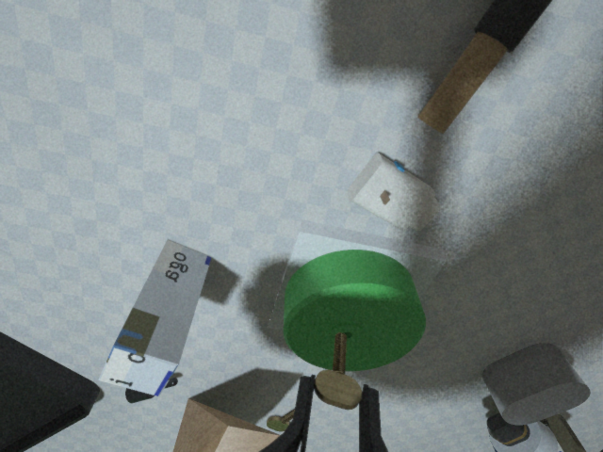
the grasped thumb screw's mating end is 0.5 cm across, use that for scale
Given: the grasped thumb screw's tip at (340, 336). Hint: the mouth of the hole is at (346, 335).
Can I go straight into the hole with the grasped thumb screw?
No. Swing the grasped thumb screw's rear end 7° right and 12° farther from the camera, pivoting on its leading end. Move the grasped thumb screw 2.7 mm right and 12.8 mm farther from the camera. Then slide it straight in.
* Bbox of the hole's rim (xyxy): [341, 332, 352, 338]
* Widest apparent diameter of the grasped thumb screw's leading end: 11 px
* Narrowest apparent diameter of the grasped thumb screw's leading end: 8 px
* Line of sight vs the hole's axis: 55°
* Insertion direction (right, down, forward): [0.00, -0.61, 0.79]
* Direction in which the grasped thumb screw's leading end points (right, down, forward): [0.14, -0.45, 0.88]
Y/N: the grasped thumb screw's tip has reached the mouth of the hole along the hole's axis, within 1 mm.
No
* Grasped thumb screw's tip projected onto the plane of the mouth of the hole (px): (339, 319)
